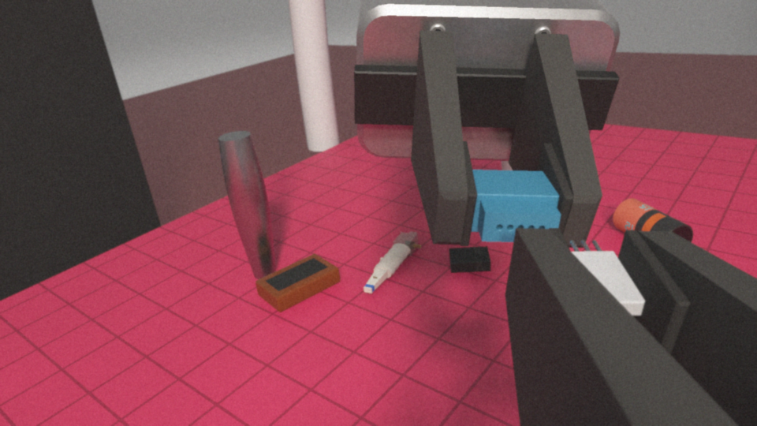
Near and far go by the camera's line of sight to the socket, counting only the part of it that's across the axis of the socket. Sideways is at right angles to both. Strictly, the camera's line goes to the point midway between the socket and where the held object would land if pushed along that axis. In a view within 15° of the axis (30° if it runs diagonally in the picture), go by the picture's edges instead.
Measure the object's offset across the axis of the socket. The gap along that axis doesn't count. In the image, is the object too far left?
No
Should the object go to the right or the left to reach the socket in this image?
The left
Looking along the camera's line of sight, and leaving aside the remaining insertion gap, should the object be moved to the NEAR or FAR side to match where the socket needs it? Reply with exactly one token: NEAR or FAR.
NEAR
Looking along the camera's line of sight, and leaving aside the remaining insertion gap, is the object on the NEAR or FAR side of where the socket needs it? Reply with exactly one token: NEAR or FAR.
FAR
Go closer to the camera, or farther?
Closer.
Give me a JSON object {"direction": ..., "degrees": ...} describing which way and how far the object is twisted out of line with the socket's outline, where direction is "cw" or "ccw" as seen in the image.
{"direction": "ccw", "degrees": 3}
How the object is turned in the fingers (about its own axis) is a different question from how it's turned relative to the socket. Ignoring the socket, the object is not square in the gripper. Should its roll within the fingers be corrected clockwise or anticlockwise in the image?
Clockwise
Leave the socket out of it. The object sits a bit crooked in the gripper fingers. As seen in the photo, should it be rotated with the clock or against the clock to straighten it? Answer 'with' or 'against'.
with
